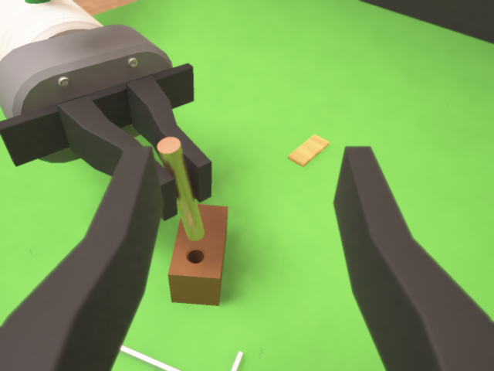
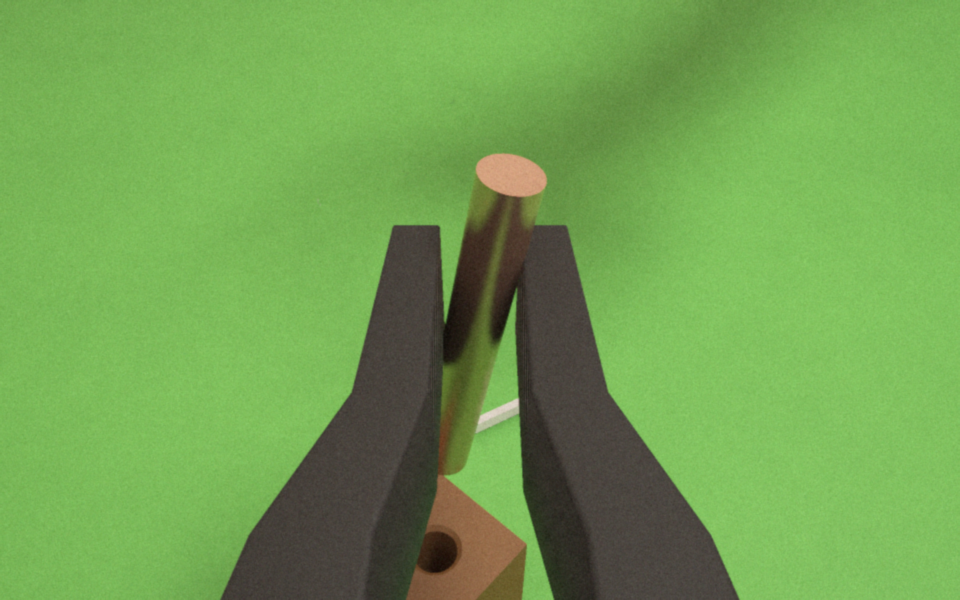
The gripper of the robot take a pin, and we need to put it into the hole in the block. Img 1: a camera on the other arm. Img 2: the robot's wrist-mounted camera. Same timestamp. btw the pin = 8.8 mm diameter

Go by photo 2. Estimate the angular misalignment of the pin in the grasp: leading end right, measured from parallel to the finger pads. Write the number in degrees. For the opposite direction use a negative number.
-10
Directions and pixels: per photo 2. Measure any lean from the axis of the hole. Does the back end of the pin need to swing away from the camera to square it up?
Yes
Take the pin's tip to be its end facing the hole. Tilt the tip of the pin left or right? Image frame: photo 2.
Right
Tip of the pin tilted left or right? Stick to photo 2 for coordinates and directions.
Left
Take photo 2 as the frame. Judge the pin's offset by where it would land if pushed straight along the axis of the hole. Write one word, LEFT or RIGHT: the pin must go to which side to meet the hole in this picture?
LEFT
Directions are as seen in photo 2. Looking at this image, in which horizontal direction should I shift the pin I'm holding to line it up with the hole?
To the left.
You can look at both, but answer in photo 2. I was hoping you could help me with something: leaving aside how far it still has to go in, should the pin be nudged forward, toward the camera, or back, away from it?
forward
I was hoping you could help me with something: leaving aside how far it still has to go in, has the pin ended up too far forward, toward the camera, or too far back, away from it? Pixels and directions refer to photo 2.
back
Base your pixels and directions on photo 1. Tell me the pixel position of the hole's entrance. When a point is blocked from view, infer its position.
[195, 255]
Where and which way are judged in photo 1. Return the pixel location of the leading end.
[195, 233]
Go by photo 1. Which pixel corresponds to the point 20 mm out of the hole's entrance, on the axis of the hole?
[195, 232]
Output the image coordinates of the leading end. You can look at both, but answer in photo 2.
[444, 454]
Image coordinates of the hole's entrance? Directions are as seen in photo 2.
[435, 549]
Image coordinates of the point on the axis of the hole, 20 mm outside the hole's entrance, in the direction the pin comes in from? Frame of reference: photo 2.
[430, 496]
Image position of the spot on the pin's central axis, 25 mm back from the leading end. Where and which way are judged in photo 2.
[465, 365]
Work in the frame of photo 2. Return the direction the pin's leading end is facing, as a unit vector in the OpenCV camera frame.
[-0.17, 0.70, 0.69]
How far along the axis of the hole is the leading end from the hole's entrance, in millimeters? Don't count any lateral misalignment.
26.3 mm
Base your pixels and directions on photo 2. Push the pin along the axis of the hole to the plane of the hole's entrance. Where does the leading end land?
[448, 528]
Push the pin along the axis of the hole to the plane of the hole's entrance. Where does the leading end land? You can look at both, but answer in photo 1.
[196, 263]
